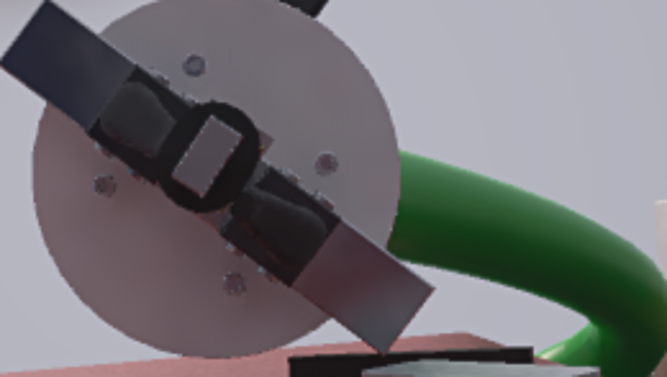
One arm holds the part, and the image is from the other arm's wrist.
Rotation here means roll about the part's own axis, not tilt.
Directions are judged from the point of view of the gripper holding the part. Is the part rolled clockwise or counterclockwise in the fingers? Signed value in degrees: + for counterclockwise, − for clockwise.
-3
